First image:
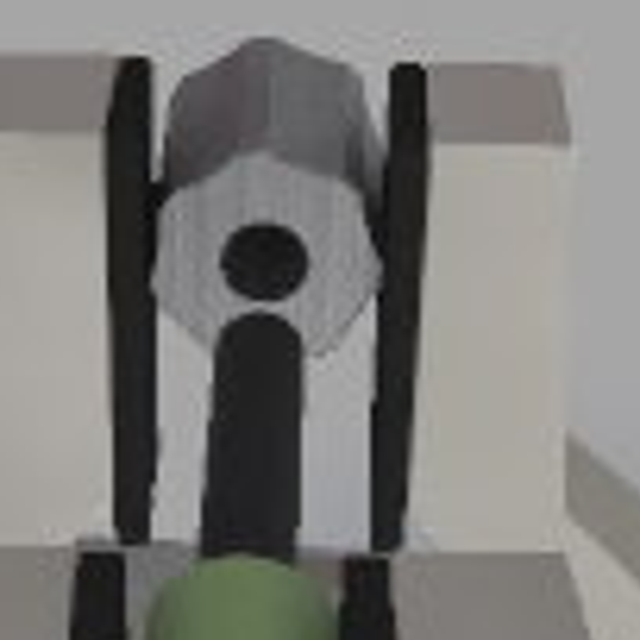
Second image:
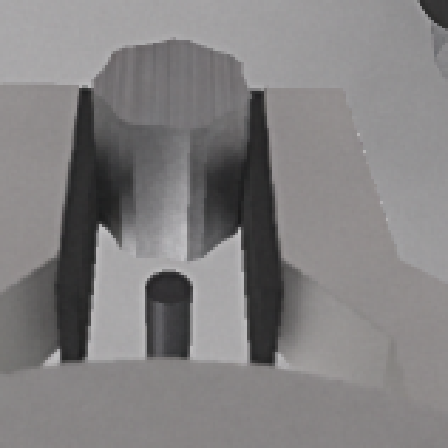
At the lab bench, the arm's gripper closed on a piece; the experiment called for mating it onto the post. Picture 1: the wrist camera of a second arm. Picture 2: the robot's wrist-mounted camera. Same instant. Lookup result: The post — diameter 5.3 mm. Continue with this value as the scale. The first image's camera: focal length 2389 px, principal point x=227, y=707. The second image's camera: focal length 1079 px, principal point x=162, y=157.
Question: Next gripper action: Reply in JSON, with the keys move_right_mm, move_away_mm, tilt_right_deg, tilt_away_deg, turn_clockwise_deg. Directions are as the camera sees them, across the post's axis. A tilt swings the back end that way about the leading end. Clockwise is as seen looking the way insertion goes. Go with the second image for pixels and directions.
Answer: {"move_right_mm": 0.0, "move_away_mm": 0.0, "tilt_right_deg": 0, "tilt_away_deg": 0, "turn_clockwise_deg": 0}
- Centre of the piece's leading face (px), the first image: x=264, y=263
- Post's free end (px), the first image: x=259, y=351
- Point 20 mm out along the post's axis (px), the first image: x=268, y=197
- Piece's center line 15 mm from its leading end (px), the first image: x=270, y=157
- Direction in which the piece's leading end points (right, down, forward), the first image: [-0.04, 0.62, -0.78]
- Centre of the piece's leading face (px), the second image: x=169, y=214
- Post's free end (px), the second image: x=168, y=287
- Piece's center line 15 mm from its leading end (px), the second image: x=171, y=98
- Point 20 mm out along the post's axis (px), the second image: x=170, y=147
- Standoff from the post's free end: 11 mm
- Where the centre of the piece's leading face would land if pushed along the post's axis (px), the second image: x=168, y=287
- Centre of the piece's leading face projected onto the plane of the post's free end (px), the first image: x=259, y=351
